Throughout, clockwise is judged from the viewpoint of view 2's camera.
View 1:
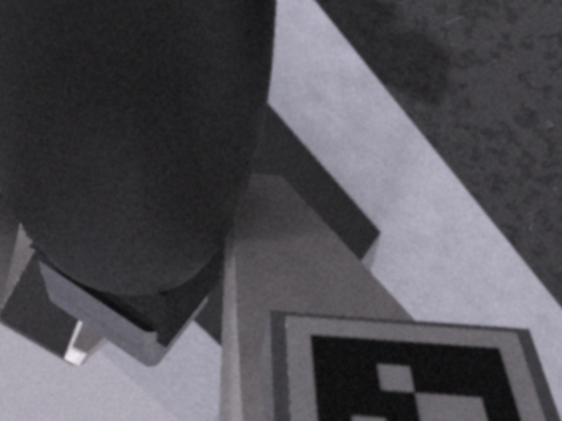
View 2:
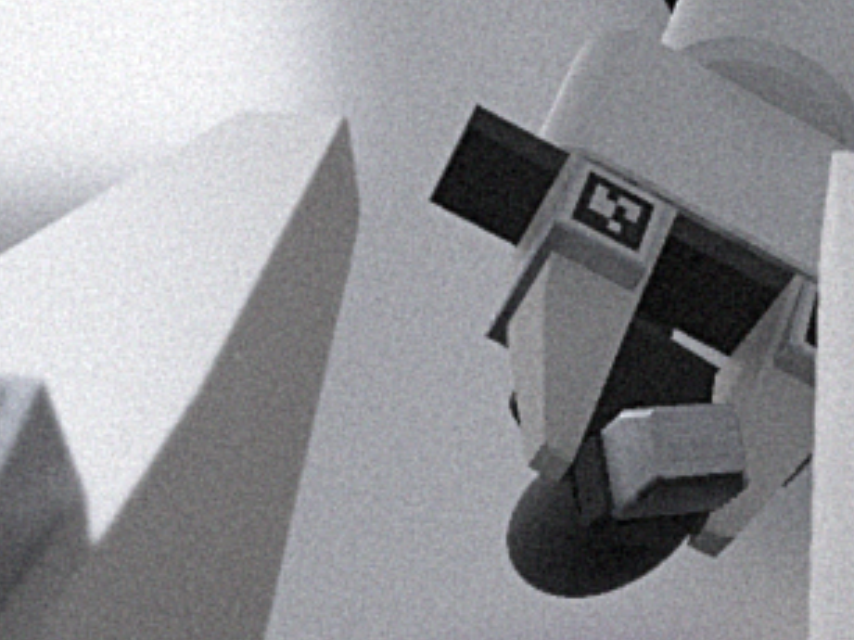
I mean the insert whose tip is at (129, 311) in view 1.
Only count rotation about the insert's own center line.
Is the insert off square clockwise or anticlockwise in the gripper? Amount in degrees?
32 degrees anticlockwise
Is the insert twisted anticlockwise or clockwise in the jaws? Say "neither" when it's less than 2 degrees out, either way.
Anticlockwise
